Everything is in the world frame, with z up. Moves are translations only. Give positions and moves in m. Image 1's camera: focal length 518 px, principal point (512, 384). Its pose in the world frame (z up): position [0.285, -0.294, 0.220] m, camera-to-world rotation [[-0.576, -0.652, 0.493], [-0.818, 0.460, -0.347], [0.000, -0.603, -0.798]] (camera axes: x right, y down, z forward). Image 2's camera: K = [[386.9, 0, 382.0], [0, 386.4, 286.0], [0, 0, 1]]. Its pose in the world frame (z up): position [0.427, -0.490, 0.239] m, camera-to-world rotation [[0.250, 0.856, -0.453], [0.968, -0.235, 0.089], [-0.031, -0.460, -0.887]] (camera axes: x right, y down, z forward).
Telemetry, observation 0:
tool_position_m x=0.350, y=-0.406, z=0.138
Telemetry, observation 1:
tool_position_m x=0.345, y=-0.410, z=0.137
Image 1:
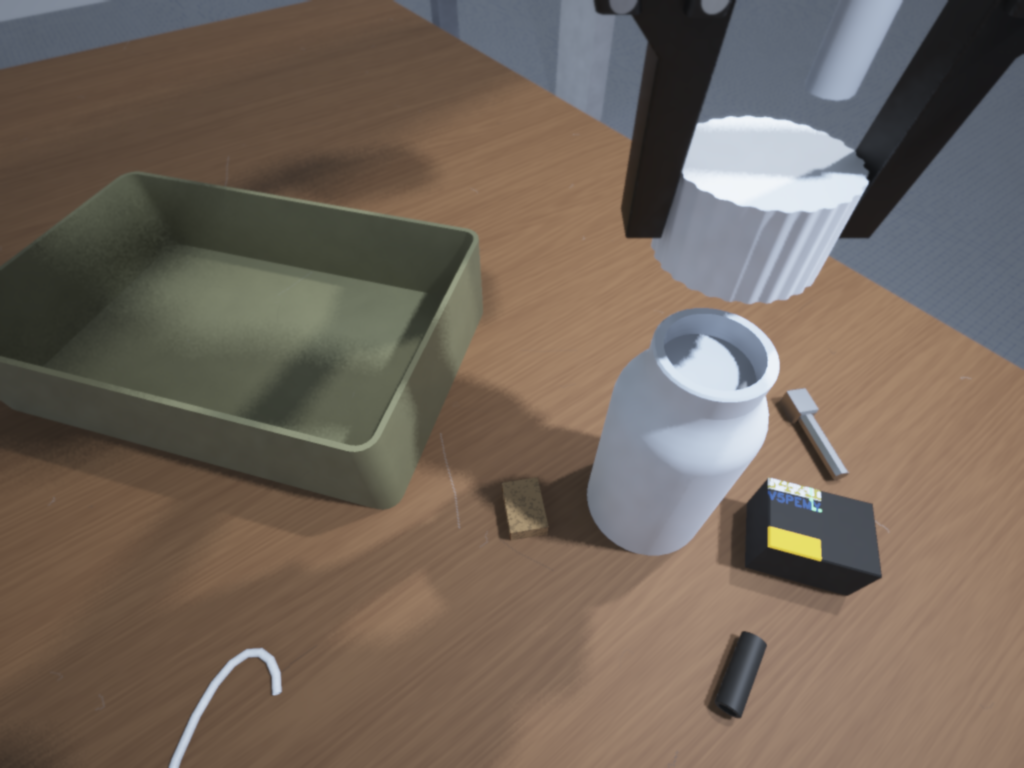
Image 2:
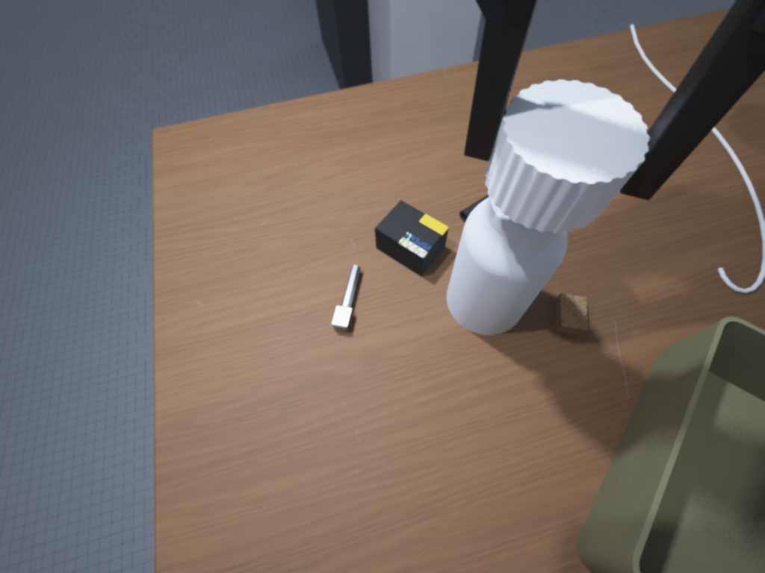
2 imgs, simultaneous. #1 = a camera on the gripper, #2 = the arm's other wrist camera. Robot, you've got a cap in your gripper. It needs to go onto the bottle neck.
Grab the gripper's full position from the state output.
x=0.345, y=-0.410, z=0.137
